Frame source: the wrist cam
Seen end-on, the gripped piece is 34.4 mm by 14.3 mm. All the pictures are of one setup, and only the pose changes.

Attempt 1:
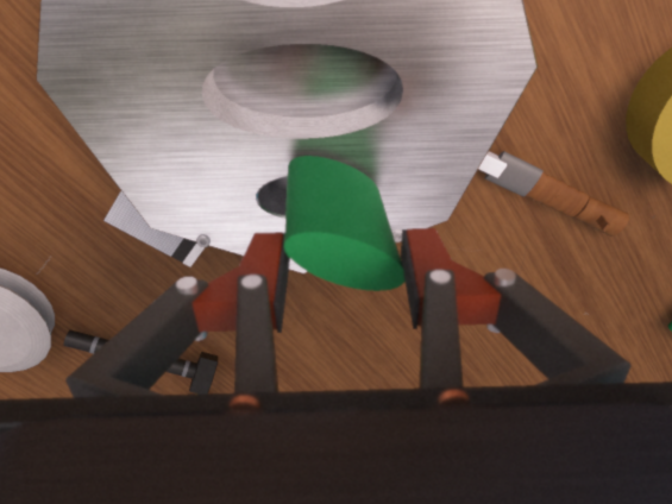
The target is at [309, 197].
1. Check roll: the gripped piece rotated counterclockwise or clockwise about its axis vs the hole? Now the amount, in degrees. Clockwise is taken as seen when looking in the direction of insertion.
Clockwise, 25°
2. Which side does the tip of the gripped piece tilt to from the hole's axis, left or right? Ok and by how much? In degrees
Left, 3°
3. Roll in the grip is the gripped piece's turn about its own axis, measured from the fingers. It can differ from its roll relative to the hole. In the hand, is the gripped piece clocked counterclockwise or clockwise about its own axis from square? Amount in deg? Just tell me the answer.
Clockwise, 25°
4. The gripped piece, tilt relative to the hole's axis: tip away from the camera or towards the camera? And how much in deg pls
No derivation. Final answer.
Away, 5°
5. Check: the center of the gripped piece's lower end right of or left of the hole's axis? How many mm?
Right, 8.6 mm
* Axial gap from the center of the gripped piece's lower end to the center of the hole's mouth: 3.2 mm

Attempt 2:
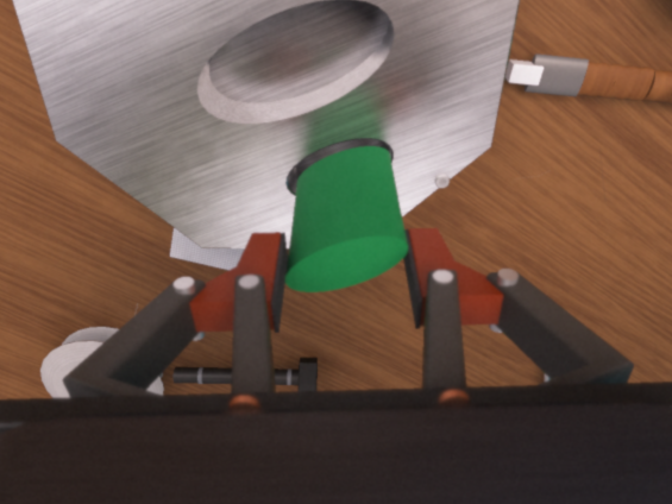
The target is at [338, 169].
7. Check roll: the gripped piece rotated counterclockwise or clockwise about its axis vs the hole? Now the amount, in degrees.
0°
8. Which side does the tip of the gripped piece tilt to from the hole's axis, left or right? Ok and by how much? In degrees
0°
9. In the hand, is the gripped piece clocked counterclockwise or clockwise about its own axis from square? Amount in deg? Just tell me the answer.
Counterclockwise, 20°
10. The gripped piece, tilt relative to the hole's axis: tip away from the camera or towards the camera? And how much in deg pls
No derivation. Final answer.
0°
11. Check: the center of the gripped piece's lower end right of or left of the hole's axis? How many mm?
Right, 1.4 mm
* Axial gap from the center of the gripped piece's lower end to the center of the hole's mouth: 0.7 mm

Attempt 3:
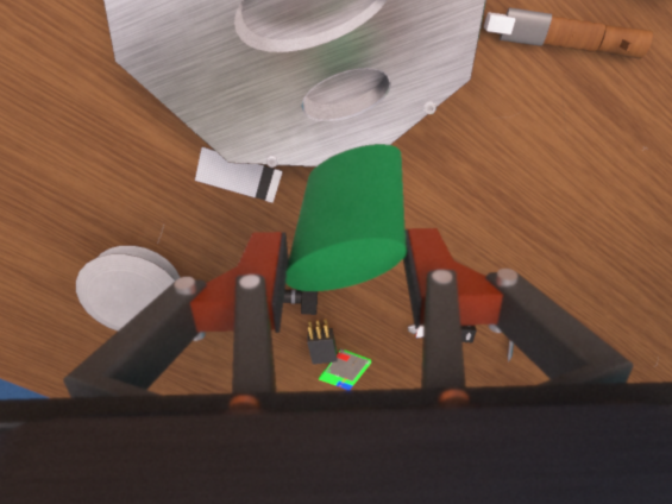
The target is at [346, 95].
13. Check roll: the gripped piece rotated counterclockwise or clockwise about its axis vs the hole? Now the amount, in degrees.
Counterclockwise, 3°
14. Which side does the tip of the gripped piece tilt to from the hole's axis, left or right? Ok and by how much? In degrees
Right, 4°
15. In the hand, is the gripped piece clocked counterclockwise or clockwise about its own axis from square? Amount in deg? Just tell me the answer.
Counterclockwise, 21°
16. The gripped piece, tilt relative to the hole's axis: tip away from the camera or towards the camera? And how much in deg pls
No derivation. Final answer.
Towards, 1°
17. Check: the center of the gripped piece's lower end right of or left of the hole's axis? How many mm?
Right, 1.4 mm
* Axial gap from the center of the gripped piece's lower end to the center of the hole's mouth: 57.1 mm

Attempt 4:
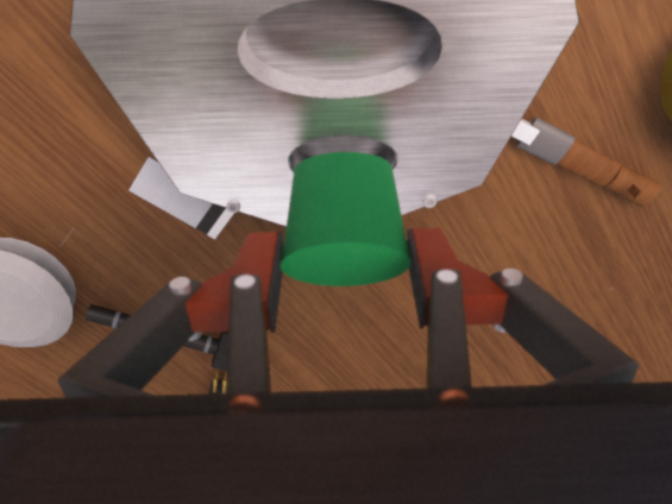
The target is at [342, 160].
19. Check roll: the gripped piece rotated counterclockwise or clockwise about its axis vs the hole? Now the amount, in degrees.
0°
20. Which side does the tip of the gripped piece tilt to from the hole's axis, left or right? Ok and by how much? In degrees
0°
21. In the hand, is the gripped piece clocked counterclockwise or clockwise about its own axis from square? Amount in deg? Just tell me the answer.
0°
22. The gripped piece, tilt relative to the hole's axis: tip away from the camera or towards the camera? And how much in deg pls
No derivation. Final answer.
0°
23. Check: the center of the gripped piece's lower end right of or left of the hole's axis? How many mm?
0.0 mm
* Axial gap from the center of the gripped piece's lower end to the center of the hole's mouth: 8.0 mm

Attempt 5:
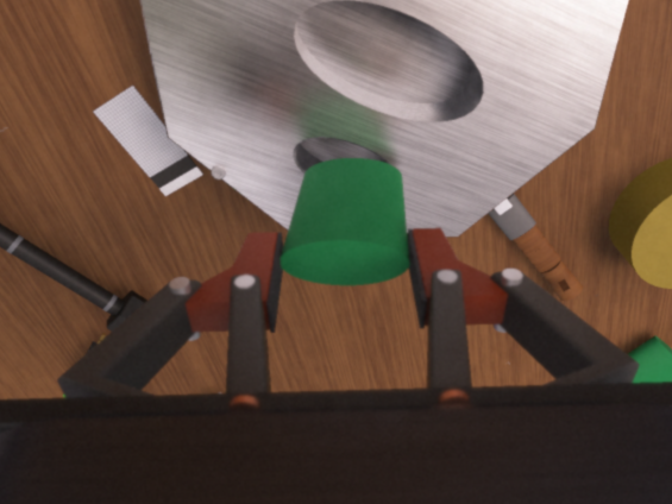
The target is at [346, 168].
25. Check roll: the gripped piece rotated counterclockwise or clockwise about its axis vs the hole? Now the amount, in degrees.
Counterclockwise, 23°
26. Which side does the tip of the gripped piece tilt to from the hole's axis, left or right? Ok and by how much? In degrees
Right, 5°
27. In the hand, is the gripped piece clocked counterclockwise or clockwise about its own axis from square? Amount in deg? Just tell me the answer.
0°
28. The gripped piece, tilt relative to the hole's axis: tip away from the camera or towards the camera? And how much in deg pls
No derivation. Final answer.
Away, 2°
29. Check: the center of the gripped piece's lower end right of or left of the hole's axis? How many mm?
Right, 1.8 mm
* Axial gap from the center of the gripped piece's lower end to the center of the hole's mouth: 4.5 mm

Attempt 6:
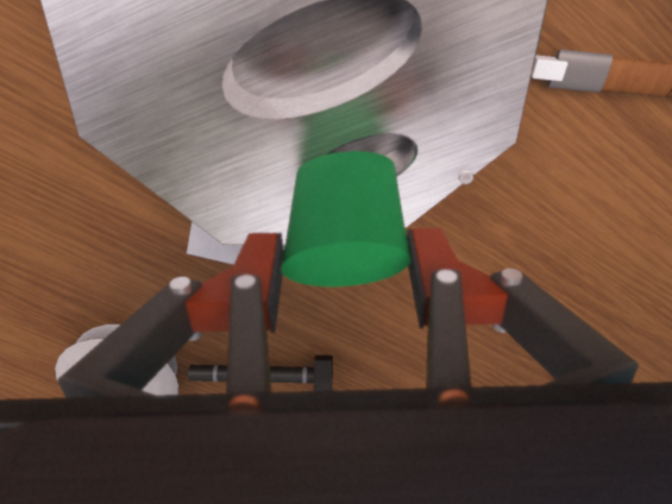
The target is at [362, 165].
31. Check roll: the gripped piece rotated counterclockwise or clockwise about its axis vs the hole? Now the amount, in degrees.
Clockwise, 15°
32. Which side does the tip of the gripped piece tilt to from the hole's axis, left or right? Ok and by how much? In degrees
Right, 1°
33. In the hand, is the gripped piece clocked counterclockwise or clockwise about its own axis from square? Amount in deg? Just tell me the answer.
Counterclockwise, 5°
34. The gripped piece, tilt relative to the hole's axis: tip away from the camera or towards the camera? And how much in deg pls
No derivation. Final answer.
0°
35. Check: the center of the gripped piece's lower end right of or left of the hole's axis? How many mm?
Left, 6.0 mm
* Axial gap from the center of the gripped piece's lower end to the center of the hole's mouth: 0.4 mm

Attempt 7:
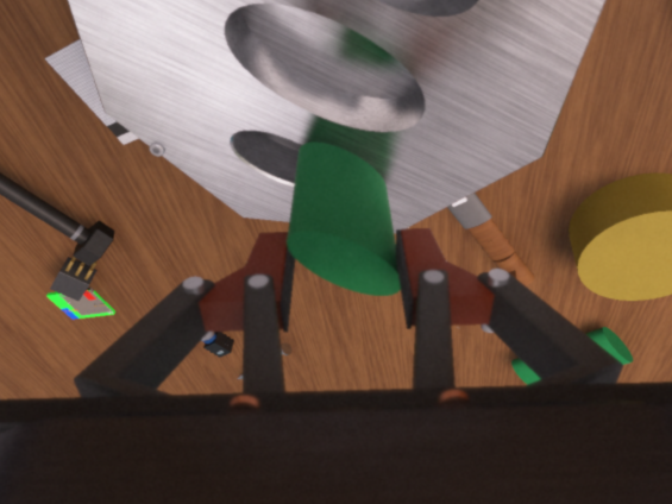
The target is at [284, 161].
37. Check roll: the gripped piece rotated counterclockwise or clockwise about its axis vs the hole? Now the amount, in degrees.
Clockwise, 5°
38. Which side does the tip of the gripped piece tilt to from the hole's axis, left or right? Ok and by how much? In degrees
Left, 4°
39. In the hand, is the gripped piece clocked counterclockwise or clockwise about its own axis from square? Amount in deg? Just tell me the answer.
Clockwise, 32°
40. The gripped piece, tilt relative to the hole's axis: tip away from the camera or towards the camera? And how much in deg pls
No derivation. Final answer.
Away, 14°
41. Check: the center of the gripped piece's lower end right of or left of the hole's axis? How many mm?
Right, 20.8 mm
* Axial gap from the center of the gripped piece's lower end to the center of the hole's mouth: 2.0 mm

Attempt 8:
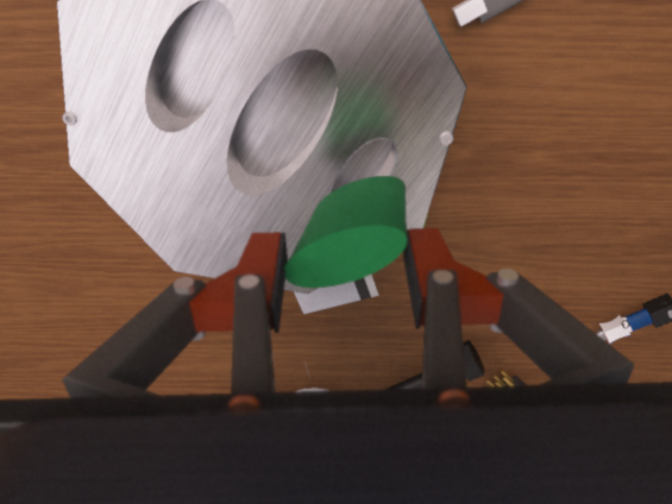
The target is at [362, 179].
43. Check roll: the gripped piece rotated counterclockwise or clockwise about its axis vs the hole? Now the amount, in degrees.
Clockwise, 34°
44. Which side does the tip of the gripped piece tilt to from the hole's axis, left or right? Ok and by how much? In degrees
Right, 4°
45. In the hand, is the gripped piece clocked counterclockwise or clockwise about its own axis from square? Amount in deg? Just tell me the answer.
Counterclockwise, 20°
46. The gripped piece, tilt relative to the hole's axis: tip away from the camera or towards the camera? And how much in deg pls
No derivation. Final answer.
Away, 10°
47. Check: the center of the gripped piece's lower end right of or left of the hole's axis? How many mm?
Left, 1.2 mm
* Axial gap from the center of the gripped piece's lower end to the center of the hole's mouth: 27.6 mm
